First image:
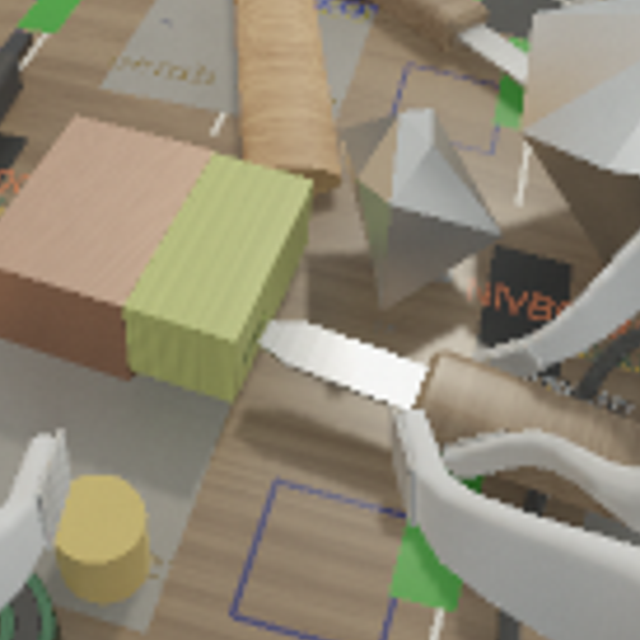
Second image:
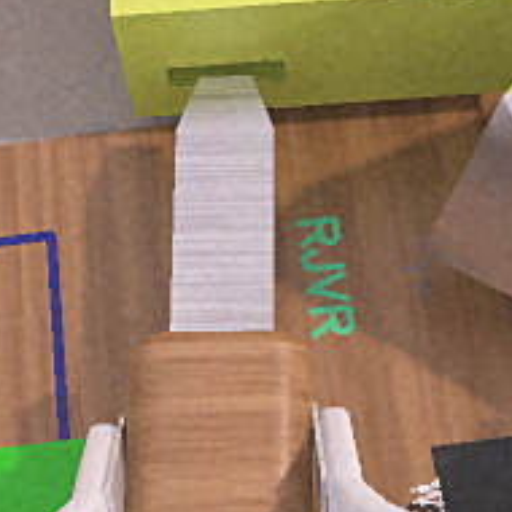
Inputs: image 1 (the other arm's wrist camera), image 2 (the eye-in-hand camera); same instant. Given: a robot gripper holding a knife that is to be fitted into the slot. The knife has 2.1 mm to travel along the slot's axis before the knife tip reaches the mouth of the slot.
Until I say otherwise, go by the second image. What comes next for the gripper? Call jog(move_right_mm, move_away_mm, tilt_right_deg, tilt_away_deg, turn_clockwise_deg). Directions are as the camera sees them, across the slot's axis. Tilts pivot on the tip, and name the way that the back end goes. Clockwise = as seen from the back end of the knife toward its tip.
jog(0.1, 2.5, 3, -1, 0)

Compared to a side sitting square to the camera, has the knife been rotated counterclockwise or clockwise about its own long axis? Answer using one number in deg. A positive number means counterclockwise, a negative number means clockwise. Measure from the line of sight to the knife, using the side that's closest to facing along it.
4

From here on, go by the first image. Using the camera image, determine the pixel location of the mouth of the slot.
(255, 336)

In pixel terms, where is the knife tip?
(264, 332)

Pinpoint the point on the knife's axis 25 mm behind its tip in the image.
(369, 372)

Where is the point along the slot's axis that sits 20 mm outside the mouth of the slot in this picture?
(339, 363)

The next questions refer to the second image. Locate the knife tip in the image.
(225, 78)

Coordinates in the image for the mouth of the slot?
(226, 75)

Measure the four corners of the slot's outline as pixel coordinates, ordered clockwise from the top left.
(165, 68), (285, 59), (286, 81), (170, 90)

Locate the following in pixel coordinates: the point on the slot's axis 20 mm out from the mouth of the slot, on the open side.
(233, 211)

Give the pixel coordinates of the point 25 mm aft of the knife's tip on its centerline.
(223, 256)

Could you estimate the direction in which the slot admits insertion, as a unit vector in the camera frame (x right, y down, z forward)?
[-0.04, -0.94, 0.33]

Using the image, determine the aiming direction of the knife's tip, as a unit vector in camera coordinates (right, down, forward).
[0.02, -0.95, 0.31]

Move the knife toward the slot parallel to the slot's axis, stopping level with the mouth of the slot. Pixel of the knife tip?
(225, 63)

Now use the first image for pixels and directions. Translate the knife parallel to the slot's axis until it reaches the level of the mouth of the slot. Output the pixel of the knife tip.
(255, 330)
